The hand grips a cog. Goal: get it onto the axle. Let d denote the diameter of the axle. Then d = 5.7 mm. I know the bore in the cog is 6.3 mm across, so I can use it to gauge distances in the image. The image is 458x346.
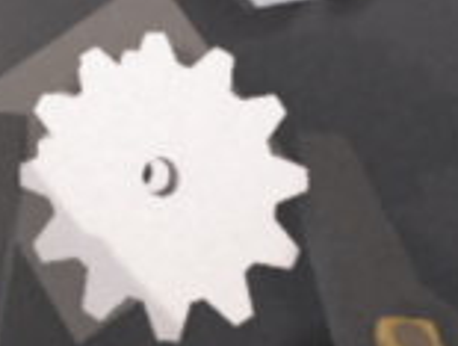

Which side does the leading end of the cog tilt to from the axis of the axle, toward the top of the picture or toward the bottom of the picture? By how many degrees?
down, 7°
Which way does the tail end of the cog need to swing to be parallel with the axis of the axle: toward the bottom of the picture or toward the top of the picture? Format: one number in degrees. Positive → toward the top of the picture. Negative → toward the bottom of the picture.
-7
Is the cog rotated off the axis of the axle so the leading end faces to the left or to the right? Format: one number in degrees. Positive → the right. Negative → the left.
-1
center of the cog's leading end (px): [152, 174]
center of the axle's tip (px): [138, 171]
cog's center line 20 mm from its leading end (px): [160, 176]
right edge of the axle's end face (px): [153, 171]
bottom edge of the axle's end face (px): [139, 186]
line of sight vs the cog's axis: 4°
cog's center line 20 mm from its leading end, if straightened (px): [158, 193]
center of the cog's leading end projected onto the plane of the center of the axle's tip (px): [151, 171]
